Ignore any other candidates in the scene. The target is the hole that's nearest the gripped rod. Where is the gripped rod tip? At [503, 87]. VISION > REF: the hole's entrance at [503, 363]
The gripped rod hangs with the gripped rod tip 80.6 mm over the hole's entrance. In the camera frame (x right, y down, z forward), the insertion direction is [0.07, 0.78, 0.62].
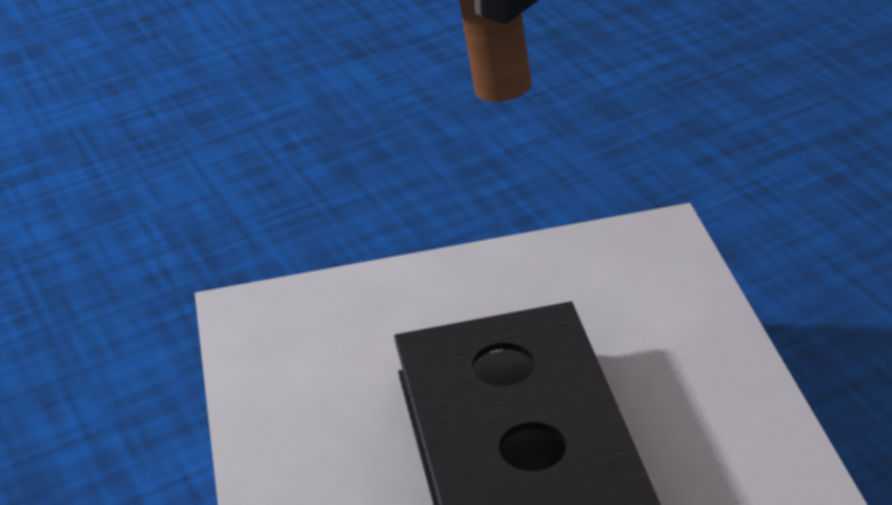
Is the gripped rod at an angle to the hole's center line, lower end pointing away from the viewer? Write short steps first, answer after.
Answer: If it were straight, the gripped rod would be seen about 58° from end-on
It's seen about 62° from end-on
Its top leans 62 - 58 = 4° away from the viewer, so its lower end points toward the viewer
Answer: no
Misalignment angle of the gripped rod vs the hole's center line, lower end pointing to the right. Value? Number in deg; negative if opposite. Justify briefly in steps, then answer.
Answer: Lower end at [503, 87]
10 mm back along its center line: [497, 47]
If it were straight, that would be at [501, 48]
The difference has a component of 4.3 px to the left
At about 4.51 px/mm, that's 4.3 / 4.51 = 1.0 mm
Its top leans asin(1.0 / 10) = 6° that way, so its lower end points to the right
Answer: 6
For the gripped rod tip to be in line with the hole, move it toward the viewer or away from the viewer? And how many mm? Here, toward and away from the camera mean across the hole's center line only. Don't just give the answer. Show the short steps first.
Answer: Lower end at [503, 87], hole at [503, 363]
Gap along the axis ≈ 80.6 mm
Pushed straight in, it lands at [516, 350]
Its miss has a component of 12.6 px away from the viewer
Scale that way ≈ 2.62 px/mm
Offset = 12.6 / 2.62 = 4.8 mm
Answer: 4.8 mm toward
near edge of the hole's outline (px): [504, 385]
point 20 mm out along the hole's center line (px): [499, 305]
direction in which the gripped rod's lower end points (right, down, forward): [0.16, 0.81, 0.56]
